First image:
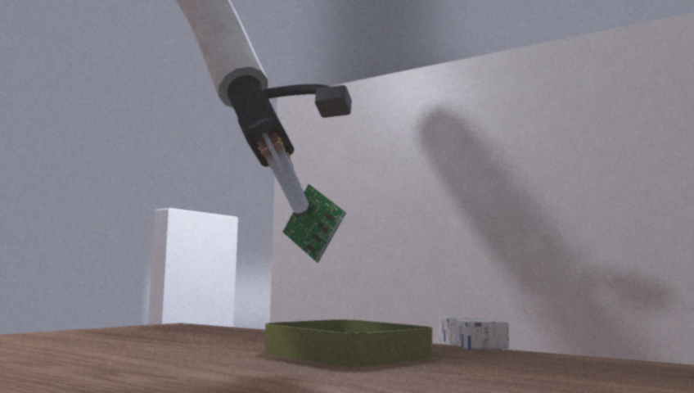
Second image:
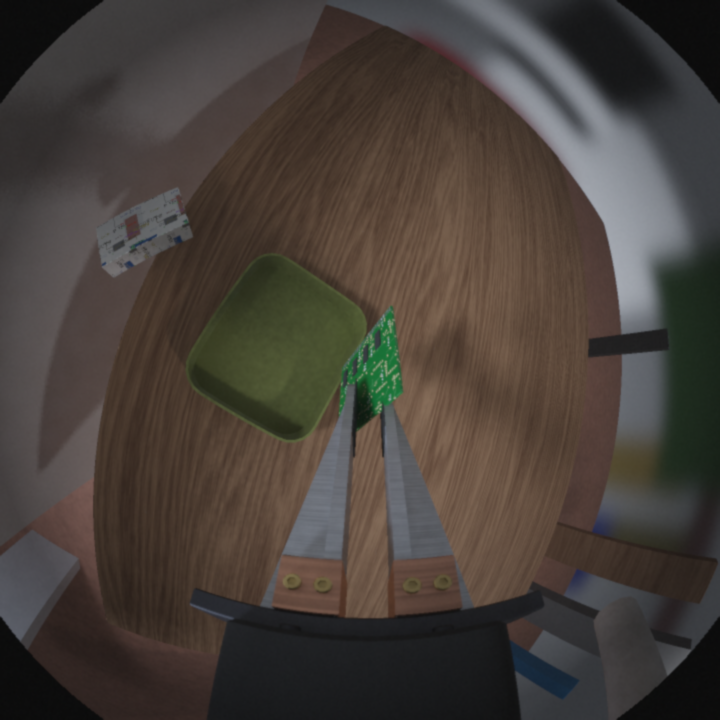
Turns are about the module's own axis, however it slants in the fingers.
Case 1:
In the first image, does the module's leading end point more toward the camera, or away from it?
Toward
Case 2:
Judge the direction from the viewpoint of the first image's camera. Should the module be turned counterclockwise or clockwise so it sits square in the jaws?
Clockwise
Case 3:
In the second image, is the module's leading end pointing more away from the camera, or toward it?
Away
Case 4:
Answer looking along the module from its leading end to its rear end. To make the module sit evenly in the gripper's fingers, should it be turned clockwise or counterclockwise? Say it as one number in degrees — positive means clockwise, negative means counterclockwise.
30
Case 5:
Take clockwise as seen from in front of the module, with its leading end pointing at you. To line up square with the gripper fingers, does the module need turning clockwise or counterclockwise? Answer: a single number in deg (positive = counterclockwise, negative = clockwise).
-30
